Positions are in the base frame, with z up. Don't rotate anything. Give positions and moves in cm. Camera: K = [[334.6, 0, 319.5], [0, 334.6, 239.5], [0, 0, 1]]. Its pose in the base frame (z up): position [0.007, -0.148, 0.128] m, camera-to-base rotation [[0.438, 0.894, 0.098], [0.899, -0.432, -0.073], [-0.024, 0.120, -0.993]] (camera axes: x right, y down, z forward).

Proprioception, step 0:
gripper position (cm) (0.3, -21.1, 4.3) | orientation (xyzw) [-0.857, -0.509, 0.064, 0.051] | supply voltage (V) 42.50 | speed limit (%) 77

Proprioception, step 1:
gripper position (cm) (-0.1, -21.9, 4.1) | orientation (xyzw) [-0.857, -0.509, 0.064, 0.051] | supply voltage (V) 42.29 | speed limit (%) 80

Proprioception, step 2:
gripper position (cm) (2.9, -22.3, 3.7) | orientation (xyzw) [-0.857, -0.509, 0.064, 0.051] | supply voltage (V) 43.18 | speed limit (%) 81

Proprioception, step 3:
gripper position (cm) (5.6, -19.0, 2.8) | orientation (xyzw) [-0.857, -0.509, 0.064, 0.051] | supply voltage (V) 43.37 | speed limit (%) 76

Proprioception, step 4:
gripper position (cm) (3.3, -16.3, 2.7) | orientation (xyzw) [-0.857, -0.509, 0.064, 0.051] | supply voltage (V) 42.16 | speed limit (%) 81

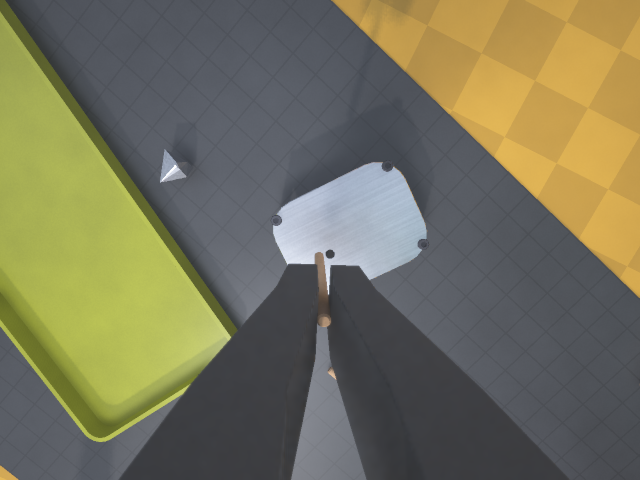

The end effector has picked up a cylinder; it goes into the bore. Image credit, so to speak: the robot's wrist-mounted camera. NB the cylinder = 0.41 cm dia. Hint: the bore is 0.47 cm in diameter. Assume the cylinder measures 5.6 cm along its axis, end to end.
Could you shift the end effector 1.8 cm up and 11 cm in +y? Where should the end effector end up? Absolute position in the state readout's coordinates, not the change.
(3.3, -5.3, 4.5)
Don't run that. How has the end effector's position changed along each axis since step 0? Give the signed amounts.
(3.0, 4.8, -1.6)
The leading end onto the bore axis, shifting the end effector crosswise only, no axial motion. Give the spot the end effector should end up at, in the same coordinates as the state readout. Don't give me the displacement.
(3.8, -16.0, 2.7)
